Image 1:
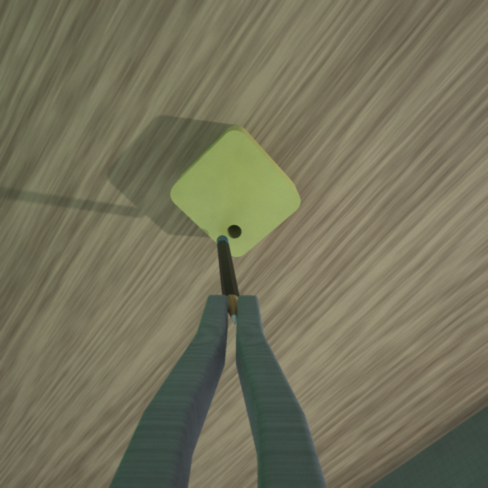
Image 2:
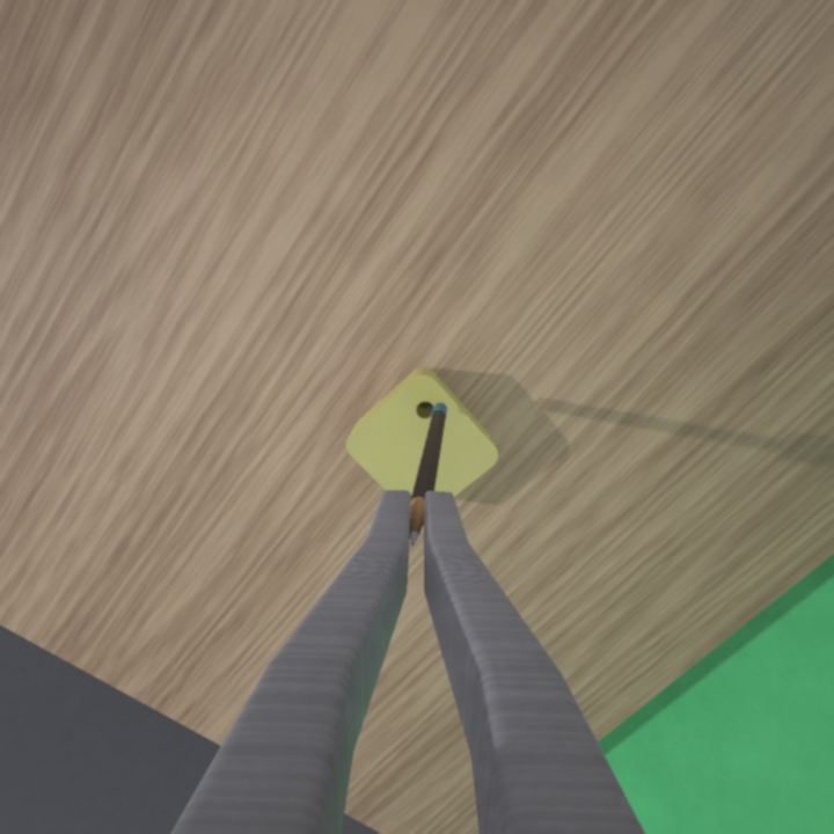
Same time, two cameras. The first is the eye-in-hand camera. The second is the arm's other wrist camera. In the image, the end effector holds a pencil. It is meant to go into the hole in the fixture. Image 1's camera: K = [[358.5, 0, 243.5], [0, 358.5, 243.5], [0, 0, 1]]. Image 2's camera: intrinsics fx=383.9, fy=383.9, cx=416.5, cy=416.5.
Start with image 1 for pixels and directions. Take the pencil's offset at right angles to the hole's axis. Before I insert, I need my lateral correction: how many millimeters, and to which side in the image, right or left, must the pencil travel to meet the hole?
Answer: 8.7 mm, right
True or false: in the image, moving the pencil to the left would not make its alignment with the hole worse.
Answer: False
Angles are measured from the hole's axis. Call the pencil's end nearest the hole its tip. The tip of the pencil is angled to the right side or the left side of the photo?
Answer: It is angled to the left side.
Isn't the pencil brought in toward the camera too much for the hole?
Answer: No
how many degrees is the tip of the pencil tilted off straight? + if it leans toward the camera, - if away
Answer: -7°
